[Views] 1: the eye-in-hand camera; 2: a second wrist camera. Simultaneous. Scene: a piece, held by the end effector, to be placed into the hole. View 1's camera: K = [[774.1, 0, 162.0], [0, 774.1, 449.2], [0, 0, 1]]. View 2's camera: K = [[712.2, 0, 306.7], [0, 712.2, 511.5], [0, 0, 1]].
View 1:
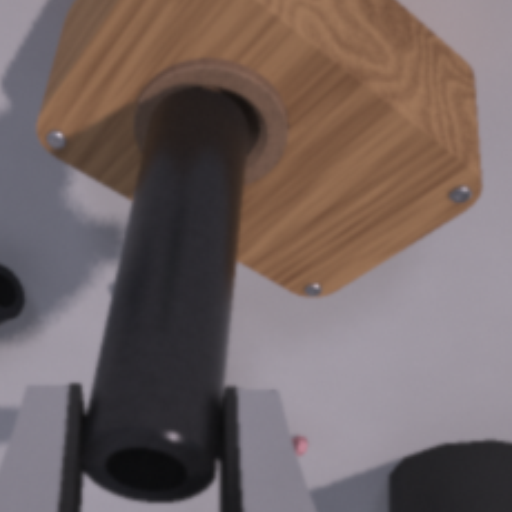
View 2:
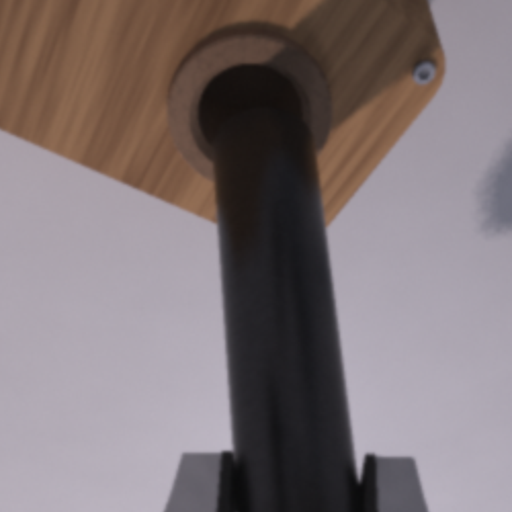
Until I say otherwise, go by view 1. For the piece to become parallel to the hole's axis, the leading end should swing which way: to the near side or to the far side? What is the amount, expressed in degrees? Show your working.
If it were straight, the piece would be seen about 42° from end-on
It's seen about 35° from end-on
Its tail end leans 42 - 35 = 7° to the near side, so its leading end points to the far side
So: 7 degrees to the near side
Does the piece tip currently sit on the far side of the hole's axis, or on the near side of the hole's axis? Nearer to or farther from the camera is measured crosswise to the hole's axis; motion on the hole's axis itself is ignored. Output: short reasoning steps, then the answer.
View 1: leading end at (198, 135), hole at (209, 135)
View 2: leading end at (264, 151), hole at (251, 121)
Let g be the gap along the axis, d the offset away from view 1's camera, and s the offset to the right in view 1
s ≈ -2.3 mm
In view 1 it looks 0.3 mm out along the axis: 0.67 g + 0.74 d + 0.01 s = 0.3
In view 2 it looks 5.3 mm out along the axis: 0.57 g - 0.82 d - 0.07 s = 5.3
Solving: g = 4.2 mm, d = -3.4 mm
So: Near side
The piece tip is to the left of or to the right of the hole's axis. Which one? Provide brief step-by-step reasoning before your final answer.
Leading end at (198, 135), hole at (209, 135)
Gap along the axis ≈ 4.2 mm
Pushed straight in, it lands at (200, 120)
Its miss has a component of 11.1 px left
Scale that way ≈ 4.89 px/mm
Offset = 11.1 / 4.89 = 2.3 mm
So: Left
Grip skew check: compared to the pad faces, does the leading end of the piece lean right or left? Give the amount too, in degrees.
6 degrees right
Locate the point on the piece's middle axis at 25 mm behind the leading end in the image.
(185, 218)
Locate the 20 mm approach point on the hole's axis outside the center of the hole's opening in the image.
(199, 208)
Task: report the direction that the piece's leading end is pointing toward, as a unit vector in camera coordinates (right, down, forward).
[0.12, -0.83, 0.54]
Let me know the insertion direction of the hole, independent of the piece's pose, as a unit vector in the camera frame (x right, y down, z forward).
[0.12, -0.90, 0.43]
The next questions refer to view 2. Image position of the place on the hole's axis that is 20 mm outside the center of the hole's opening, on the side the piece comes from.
(258, 193)
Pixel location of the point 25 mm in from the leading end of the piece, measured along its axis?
(274, 257)
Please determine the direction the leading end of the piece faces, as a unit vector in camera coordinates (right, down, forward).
[-0.10, -0.94, 0.32]
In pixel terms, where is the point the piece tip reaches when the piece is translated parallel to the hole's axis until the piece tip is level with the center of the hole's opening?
(262, 137)
